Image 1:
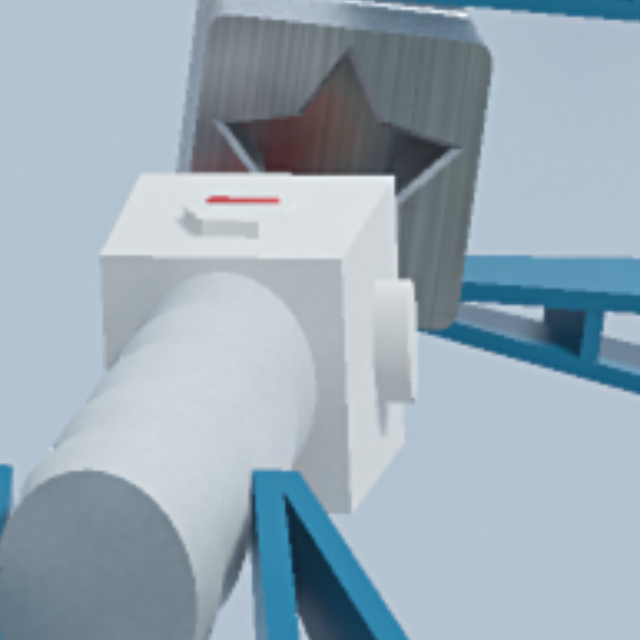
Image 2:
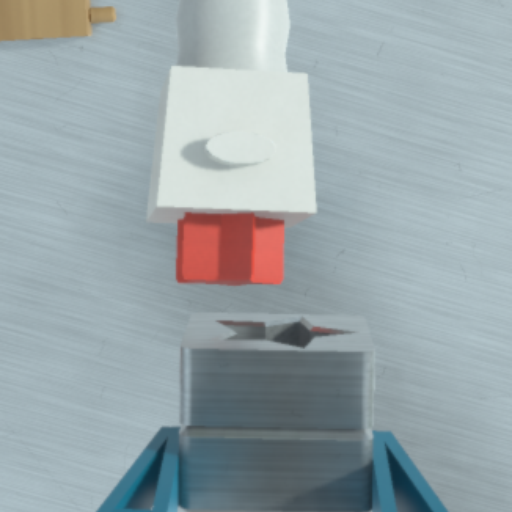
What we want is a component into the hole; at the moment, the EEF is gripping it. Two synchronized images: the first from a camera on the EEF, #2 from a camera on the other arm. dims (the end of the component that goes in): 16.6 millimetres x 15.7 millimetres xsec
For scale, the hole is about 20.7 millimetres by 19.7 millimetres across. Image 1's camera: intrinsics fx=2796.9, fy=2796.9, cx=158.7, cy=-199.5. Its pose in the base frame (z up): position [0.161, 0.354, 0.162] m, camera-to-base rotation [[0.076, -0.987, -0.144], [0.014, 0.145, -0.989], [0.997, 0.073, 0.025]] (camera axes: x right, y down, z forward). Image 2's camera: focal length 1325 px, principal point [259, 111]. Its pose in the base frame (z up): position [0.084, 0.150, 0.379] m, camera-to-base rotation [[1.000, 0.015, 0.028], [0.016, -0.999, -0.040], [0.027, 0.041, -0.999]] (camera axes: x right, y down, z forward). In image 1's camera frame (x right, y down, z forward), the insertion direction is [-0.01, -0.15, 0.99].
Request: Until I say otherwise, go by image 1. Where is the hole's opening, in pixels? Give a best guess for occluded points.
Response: [333, 173]
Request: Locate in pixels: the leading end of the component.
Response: [291, 276]
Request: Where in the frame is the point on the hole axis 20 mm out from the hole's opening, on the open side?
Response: [352, 240]
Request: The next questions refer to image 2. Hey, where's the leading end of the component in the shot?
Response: [225, 282]
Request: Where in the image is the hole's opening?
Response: [277, 330]
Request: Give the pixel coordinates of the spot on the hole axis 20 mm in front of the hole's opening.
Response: [280, 195]
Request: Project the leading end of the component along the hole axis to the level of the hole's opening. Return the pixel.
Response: [225, 325]
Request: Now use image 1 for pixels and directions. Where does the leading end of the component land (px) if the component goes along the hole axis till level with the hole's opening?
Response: [287, 253]
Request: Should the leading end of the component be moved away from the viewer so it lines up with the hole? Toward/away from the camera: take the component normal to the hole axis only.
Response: No
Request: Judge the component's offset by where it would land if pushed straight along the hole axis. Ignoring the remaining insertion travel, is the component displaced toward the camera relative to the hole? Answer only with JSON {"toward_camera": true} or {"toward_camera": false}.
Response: {"toward_camera": false}
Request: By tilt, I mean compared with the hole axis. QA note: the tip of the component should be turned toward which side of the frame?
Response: Left
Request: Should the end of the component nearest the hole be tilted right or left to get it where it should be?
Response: left
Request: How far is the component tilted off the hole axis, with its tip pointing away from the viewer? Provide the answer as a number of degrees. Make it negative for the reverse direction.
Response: 4.8
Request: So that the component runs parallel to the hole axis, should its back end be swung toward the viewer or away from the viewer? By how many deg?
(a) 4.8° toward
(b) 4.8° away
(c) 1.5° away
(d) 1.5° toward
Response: b
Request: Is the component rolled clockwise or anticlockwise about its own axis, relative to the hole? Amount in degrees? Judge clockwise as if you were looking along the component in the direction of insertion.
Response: 9.7° anticlockwise
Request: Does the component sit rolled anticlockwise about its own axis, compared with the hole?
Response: Yes
